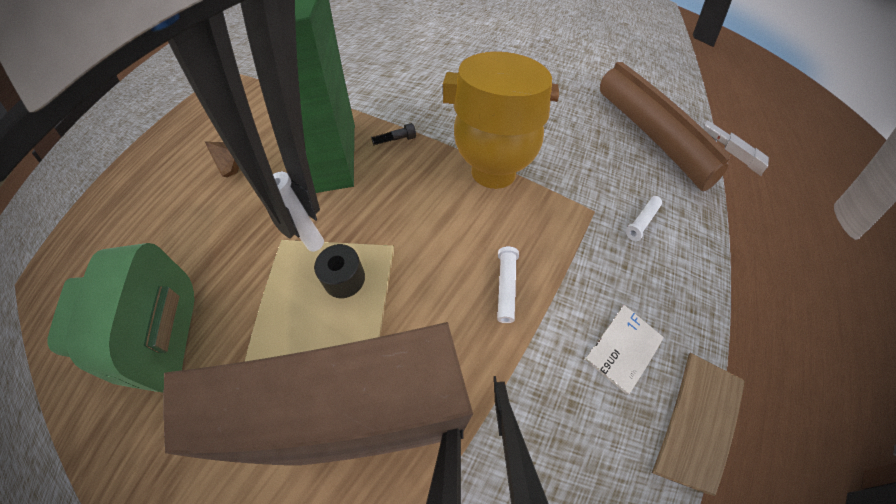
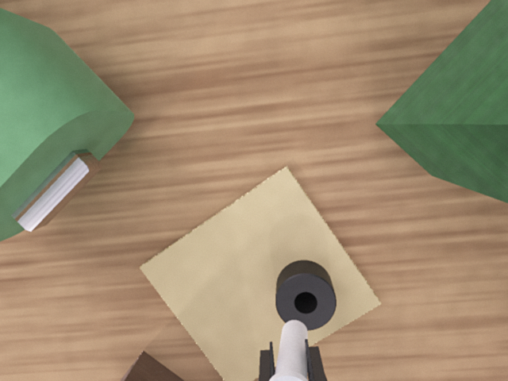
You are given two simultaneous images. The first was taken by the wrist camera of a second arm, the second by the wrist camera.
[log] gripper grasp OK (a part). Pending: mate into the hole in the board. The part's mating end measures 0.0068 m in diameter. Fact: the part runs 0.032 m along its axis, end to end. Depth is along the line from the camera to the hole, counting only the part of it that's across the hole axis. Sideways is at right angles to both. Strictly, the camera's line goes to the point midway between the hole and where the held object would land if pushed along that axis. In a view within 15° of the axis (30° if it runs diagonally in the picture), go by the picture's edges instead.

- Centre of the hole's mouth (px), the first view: [335, 263]
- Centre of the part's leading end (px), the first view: [315, 243]
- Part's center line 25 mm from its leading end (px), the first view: [284, 197]
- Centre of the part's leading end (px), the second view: [294, 332]
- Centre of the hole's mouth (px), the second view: [305, 302]
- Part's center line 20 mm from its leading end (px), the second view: [291, 368]
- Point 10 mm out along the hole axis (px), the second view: [307, 317]
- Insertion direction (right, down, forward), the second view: [0.08, -0.16, 0.98]
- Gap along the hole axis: 19 mm
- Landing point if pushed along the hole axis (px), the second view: [293, 302]
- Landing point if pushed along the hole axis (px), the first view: [329, 269]
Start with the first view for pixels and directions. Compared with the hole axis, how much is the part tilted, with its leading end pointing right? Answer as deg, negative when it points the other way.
5
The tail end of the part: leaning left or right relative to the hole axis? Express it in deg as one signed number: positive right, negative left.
-5
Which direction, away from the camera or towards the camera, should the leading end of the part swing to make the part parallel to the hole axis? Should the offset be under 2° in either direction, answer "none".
Away
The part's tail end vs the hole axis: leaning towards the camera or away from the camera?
Away
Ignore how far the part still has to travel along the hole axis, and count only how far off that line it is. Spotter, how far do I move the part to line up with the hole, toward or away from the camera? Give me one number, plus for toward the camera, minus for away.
-1 mm
